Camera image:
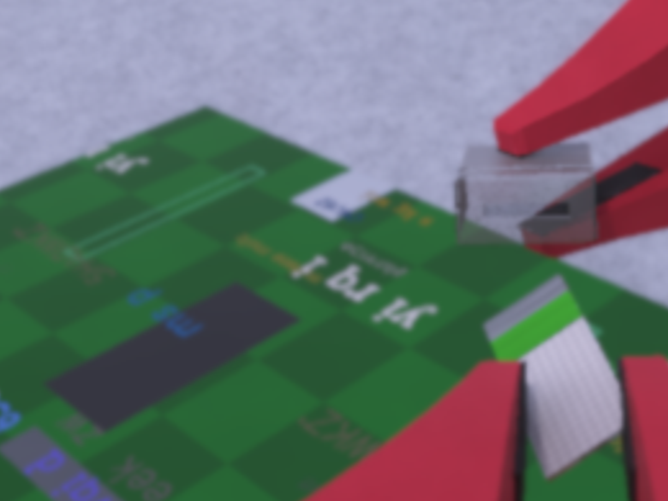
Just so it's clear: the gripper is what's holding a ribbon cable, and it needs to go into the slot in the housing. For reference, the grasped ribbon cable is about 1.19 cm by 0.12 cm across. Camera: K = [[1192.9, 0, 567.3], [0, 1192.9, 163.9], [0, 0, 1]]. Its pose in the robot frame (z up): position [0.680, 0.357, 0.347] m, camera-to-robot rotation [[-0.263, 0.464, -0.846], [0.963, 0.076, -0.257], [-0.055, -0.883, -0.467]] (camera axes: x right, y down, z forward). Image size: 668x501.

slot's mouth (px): (525, 211)
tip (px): (523, 302)
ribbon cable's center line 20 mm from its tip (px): (566, 394)
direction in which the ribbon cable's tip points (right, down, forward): [-0.28, -0.44, 0.85]
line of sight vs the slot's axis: 16.4 degrees
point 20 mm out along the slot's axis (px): (522, 252)
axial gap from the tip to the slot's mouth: 27 mm
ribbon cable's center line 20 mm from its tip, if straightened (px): (518, 364)
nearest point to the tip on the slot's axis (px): (520, 269)
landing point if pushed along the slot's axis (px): (528, 239)
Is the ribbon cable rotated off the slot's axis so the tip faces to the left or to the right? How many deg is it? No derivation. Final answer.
17.1 degrees left
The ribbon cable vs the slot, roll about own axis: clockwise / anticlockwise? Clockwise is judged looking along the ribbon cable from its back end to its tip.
anticlockwise
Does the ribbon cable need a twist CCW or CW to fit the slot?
It needs a 30.6° twist CW.
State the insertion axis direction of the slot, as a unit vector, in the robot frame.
[-0.93, -0.28, -0.24]
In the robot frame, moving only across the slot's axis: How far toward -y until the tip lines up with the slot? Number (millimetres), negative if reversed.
0
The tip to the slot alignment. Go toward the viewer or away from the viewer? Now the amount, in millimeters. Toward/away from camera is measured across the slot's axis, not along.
5 mm toward
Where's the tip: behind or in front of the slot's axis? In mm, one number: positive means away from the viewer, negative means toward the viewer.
5
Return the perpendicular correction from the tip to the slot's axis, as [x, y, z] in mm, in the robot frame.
[-1.0, -0.4, 4.4]
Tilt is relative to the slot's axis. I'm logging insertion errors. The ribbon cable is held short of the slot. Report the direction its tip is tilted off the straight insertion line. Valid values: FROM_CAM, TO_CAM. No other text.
TO_CAM
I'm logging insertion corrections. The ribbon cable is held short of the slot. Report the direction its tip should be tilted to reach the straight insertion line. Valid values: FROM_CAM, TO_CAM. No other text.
FROM_CAM
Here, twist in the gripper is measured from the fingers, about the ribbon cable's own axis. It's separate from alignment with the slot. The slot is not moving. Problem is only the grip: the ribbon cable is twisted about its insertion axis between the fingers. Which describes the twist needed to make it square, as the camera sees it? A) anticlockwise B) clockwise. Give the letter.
B
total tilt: 20.6 degrees
